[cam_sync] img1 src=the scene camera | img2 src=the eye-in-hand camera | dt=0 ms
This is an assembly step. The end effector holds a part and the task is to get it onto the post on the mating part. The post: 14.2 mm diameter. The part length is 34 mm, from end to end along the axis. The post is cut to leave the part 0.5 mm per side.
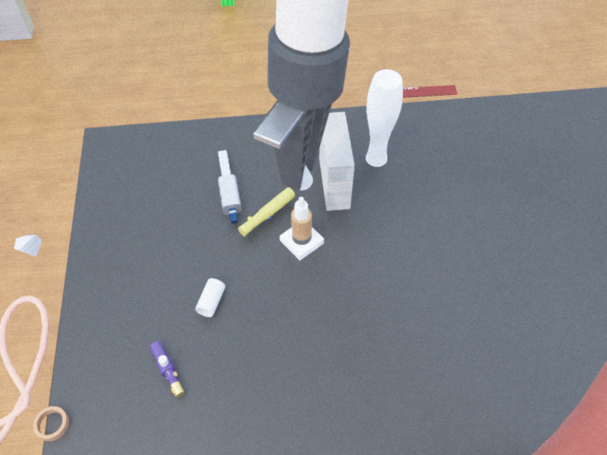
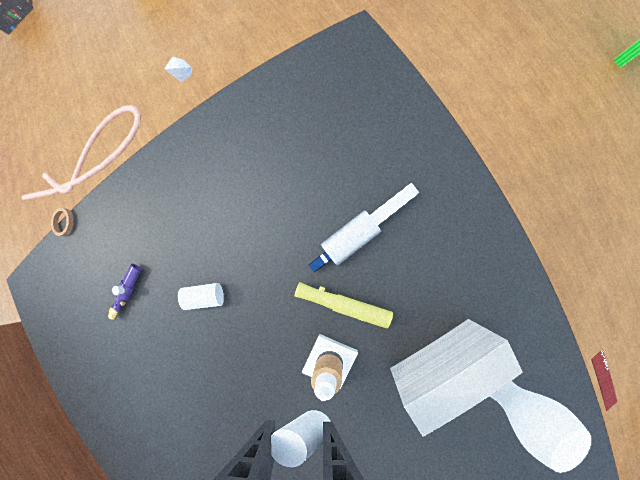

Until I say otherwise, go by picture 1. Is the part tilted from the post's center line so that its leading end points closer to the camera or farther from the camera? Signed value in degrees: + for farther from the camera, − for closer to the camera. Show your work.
Leading end at (303, 181)
10 mm back along its center line: (300, 176)
If it were straight, that would be at (303, 174)
The difference has a component of 1.5 px closer to the camera
At about 0.84 px/mm, that's 1.5 / 0.84 = 1.8 mm
Its back end leans asin(1.8 / 10) = 10° that way, so its leading end points farther from the camera
Answer: 10
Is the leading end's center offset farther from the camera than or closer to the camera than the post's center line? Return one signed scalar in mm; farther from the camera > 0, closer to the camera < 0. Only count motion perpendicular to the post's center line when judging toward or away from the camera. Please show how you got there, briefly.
Picture 1: leading end at (303, 181), post at (301, 198)
Picture 2: leading end at (315, 426), post at (323, 397)
Let g be the gap along the axis, d the offset away from picture 1's camera, and s the offset to the right in picture 1
s ≈ 2.2 mm
In picture 1 it looks 16.4 mm out along the axis: 0.6 g + 0.8 d = 16.4
In picture 2 it looks 16.3 mm out along the axis: 0.41 g - 0.53 d + 0.74 s = 16.3
Solving: g = 31.6 mm, d = -3.2 mm
Answer: -3.2
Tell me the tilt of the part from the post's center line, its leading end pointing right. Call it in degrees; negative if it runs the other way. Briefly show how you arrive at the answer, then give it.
Leading end at (303, 181)
10 mm back along its center line: (300, 176)
If it were straight, that would be at (303, 174)
The difference has a component of 2.8 px left
At about 1.07 px/mm, that's 2.8 / 1.07 = 2.6 mm
Its back end leans asin(2.6 / 10) = 15° that way, so its leading end points right
Answer: 15
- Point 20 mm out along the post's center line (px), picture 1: (301, 186)
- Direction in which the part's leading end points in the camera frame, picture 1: [0.26, 0.38, 0.89]
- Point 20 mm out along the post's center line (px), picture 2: (320, 411)
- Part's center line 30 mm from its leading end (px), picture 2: (291, 445)
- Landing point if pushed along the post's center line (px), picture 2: (320, 402)
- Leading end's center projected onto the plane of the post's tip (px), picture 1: (303, 201)
